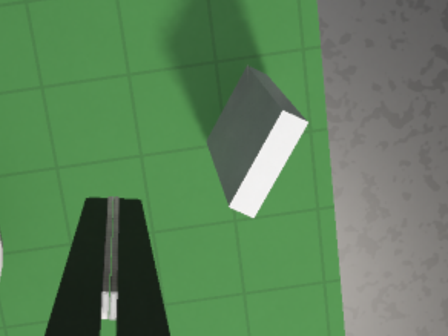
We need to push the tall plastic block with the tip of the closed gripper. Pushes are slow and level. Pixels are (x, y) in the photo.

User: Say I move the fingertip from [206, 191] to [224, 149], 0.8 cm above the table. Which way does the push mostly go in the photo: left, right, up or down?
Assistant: up

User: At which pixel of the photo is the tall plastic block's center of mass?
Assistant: [250, 133]

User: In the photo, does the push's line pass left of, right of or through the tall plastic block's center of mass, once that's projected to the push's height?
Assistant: Through it

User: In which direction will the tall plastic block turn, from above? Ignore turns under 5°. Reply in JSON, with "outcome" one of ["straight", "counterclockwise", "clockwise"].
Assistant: {"outcome": "straight"}
